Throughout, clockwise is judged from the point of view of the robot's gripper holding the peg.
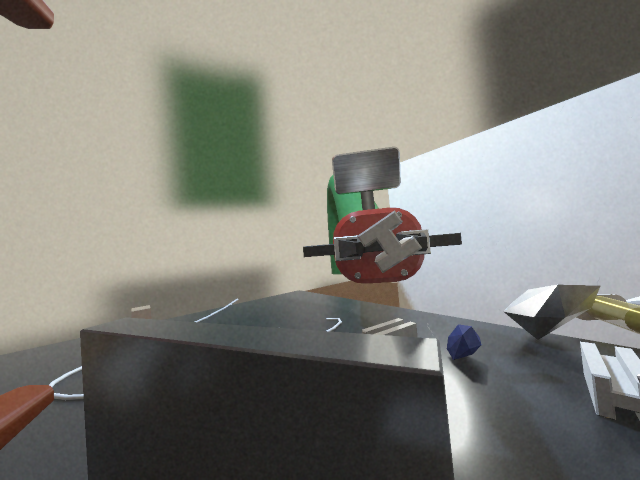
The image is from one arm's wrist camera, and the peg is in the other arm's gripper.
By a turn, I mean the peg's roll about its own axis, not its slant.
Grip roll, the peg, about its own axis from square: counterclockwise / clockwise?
clockwise

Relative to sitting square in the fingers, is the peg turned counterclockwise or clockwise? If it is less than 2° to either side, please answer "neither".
clockwise
